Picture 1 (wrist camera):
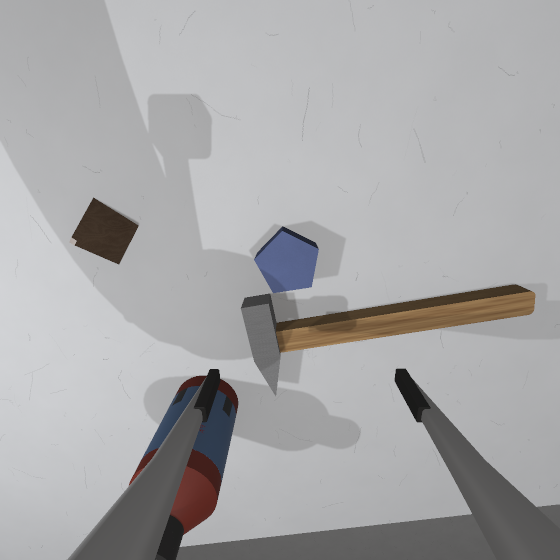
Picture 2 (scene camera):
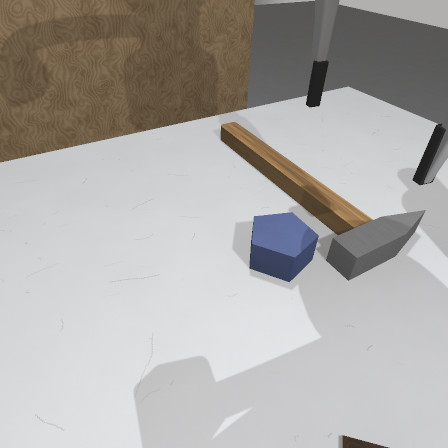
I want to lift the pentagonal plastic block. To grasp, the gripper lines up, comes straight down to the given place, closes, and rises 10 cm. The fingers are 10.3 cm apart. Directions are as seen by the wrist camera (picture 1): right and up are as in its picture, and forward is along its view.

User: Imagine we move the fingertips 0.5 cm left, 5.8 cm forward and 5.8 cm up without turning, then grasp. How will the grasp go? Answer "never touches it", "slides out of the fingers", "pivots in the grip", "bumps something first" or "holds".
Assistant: holds

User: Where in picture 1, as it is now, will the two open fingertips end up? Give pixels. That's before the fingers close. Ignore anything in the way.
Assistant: (228, 278) and (358, 277)

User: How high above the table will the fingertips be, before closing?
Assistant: 0.8 cm
